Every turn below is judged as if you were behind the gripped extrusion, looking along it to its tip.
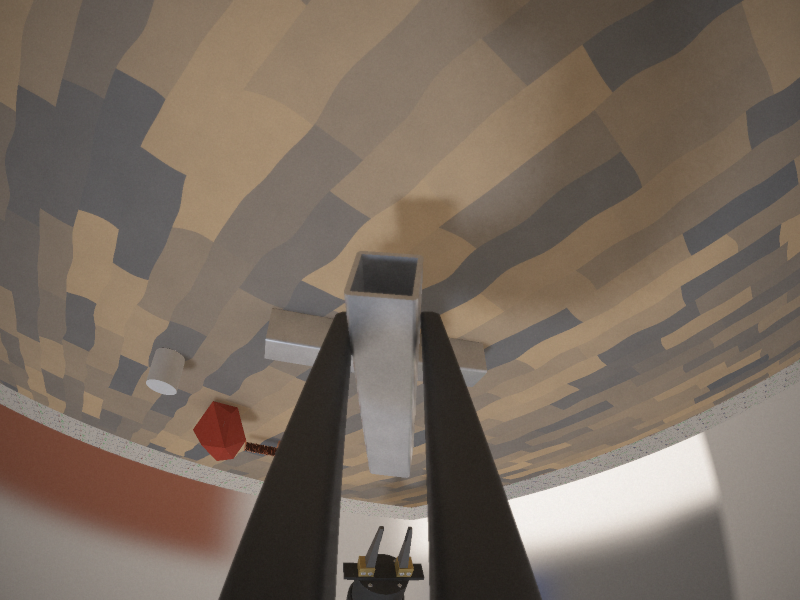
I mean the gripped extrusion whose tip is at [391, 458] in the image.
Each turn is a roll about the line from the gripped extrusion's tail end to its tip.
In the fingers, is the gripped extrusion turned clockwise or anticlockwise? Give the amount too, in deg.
Clockwise, 6.9°

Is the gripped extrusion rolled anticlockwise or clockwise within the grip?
Clockwise
